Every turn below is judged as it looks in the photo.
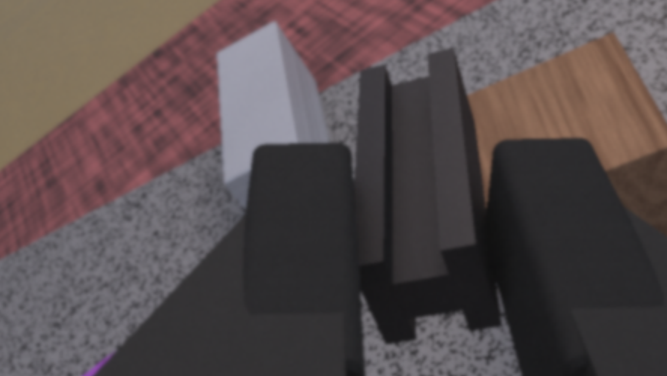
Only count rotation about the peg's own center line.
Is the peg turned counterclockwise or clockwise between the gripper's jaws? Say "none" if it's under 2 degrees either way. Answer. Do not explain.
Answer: counterclockwise

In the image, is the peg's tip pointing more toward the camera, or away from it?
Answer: away

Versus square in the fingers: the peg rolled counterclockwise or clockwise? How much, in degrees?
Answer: 17.9 degrees counterclockwise
